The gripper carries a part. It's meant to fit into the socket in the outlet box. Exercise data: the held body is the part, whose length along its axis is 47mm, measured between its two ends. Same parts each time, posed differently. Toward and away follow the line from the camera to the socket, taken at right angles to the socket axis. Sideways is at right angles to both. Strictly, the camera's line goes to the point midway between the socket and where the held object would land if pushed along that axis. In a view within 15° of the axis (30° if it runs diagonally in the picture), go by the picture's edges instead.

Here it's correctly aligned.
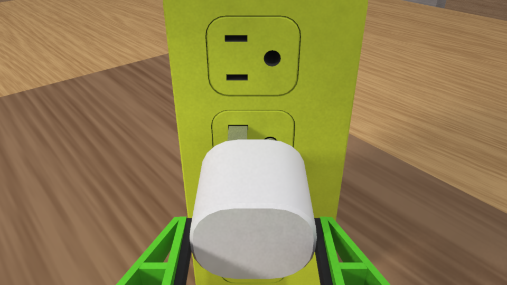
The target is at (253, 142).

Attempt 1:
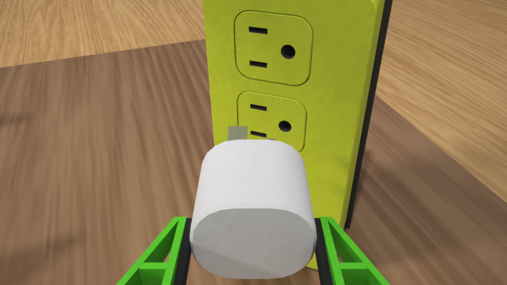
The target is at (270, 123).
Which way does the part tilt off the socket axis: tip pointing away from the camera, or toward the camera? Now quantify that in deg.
12° away
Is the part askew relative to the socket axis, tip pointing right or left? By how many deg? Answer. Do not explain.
17° left
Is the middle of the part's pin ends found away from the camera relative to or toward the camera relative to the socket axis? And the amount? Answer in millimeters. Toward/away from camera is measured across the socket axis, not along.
5 mm toward

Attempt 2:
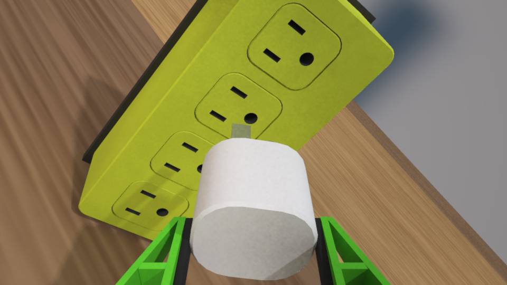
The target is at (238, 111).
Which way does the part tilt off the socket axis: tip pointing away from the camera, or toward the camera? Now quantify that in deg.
6° away
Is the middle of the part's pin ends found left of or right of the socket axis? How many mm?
3 mm right
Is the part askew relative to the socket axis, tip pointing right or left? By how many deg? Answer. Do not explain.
6° right
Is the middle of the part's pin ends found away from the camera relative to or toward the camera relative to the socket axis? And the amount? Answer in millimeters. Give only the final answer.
3 mm away

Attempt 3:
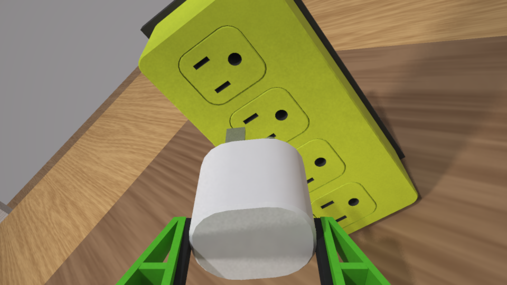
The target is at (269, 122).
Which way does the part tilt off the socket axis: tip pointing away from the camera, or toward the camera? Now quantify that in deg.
3° away
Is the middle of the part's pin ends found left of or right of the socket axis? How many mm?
7 mm left
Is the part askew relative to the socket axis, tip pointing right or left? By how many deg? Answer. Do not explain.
1° right
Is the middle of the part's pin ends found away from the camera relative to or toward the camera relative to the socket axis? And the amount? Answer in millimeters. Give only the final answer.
9 mm toward

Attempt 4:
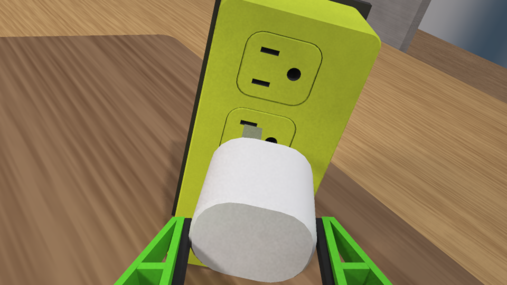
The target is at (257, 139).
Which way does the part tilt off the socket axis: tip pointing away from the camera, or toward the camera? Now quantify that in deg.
2° away
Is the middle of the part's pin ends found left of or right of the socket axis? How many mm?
2 mm right
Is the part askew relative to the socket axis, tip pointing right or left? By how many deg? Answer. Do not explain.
5° right
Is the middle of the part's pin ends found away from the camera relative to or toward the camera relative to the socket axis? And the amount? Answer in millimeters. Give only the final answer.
11 mm toward

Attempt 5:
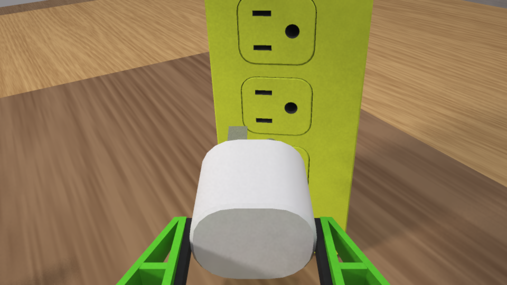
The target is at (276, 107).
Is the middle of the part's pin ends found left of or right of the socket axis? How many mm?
5 mm left
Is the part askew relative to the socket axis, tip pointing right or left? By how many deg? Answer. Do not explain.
9° left
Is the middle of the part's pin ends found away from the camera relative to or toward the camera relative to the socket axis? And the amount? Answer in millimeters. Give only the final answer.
1 mm away
